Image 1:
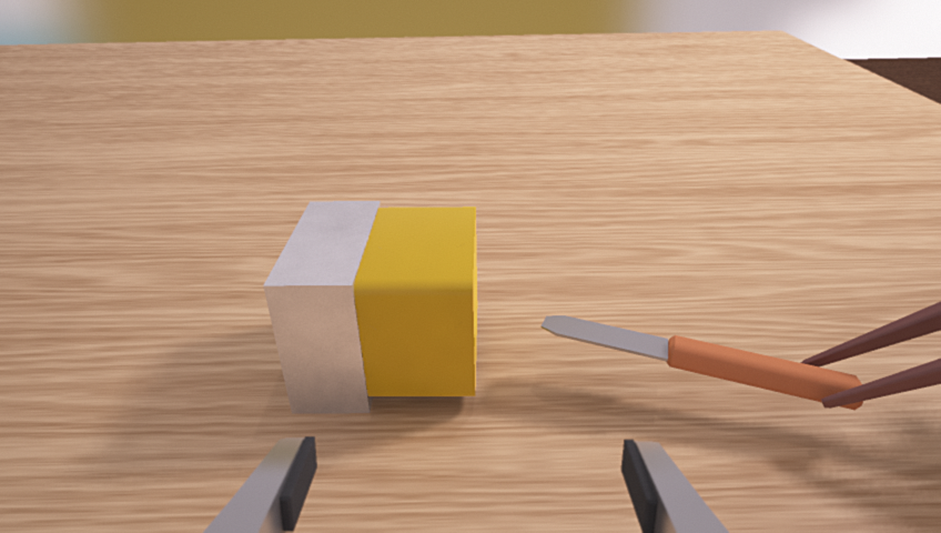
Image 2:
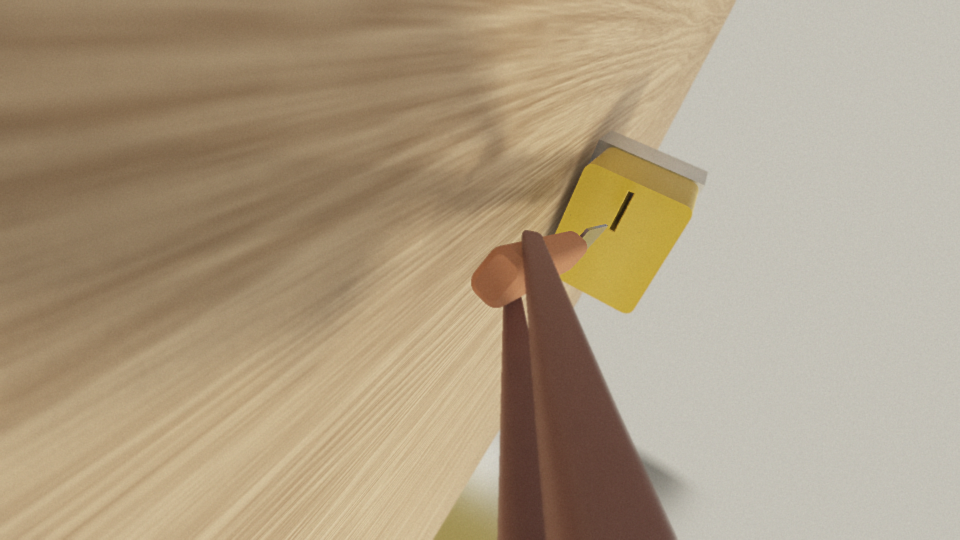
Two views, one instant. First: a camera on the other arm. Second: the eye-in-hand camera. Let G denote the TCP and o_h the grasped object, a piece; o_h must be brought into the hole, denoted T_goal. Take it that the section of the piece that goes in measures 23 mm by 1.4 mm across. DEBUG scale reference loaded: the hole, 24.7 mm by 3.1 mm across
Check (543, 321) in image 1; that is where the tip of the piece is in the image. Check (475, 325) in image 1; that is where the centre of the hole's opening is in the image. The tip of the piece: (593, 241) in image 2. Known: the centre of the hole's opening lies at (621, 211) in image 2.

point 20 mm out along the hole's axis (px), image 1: (519, 325)
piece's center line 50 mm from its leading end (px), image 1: (652, 346)
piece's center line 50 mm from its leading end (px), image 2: (572, 249)
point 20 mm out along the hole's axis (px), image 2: (613, 223)
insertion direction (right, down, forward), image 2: [0.45, -0.40, 0.80]
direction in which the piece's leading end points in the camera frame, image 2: [0.41, -0.13, 0.90]
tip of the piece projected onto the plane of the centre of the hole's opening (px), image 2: (607, 221)
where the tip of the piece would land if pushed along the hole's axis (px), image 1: (475, 321)
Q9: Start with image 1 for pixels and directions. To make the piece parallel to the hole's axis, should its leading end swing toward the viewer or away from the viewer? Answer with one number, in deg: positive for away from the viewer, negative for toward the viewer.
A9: -11
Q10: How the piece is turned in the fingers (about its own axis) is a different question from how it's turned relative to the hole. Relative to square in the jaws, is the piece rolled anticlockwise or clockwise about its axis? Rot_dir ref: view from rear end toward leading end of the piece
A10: clockwise
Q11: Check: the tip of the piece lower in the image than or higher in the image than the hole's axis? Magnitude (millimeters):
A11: higher, 1.8 mm
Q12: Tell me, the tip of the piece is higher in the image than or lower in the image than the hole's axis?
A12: higher
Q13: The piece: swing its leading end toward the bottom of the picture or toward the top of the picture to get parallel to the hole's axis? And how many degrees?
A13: down, 13 degrees
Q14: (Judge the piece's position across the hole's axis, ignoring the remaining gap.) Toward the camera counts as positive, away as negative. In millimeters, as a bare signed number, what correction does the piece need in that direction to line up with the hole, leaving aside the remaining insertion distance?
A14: 9.2
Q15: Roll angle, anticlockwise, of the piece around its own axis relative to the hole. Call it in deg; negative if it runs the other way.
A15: -14
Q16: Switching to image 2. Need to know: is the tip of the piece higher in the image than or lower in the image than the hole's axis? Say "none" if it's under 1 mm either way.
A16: lower
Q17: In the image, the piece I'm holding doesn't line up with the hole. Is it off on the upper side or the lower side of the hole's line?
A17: lower
